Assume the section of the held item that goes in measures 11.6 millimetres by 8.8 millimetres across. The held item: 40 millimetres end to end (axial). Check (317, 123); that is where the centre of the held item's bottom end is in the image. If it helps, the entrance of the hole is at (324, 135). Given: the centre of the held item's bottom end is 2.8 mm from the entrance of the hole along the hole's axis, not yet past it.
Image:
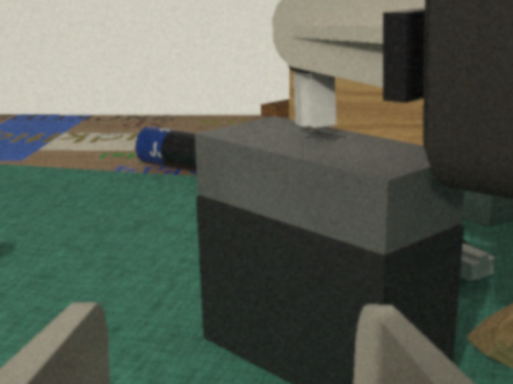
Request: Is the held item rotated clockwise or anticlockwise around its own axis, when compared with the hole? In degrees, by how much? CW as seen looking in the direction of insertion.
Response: clockwise, 25°
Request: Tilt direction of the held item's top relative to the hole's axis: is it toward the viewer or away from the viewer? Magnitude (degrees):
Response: away, 2°
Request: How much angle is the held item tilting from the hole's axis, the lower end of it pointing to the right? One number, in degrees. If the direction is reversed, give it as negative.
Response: 2
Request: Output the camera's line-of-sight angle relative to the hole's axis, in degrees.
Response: 77°
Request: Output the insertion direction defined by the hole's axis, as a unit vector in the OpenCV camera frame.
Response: [0.03, 0.92, 0.38]
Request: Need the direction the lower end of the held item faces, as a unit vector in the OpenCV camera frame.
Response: [0.06, 0.94, 0.35]
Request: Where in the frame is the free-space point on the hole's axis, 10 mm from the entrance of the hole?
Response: (325, 99)
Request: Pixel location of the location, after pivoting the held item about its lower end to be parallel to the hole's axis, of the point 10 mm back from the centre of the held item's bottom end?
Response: (317, 87)
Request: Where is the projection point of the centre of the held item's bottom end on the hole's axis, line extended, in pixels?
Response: (325, 125)
